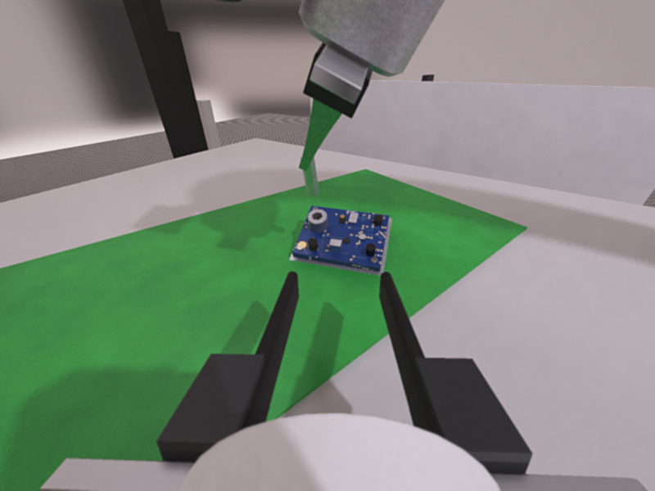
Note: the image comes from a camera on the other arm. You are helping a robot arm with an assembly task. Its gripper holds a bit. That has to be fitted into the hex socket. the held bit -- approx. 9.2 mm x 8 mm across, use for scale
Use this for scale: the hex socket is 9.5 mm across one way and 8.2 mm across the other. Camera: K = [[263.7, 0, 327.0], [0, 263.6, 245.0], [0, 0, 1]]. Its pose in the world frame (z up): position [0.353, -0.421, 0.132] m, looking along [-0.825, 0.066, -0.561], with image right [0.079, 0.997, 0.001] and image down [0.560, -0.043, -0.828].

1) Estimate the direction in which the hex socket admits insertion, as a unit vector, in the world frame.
[-0.32, 0.12, -0.94]
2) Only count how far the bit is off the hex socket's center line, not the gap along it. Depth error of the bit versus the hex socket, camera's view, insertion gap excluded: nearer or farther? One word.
nearer
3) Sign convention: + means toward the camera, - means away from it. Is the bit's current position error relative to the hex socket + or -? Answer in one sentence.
The error is +.
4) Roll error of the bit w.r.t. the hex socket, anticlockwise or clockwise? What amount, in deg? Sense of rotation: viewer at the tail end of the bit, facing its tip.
Hard to tell from this view: somewhere between 7° anticlockwise and 36° anticlockwise. A closer look or another angle would help.
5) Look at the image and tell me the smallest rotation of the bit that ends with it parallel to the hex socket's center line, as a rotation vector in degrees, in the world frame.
[0, -2, 0]
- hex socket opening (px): (317, 216)
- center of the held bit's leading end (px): (313, 193)
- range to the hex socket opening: 21.9 cm
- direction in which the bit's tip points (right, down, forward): [0.08, 0.57, 0.82]
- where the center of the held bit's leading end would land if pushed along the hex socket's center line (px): (317, 217)
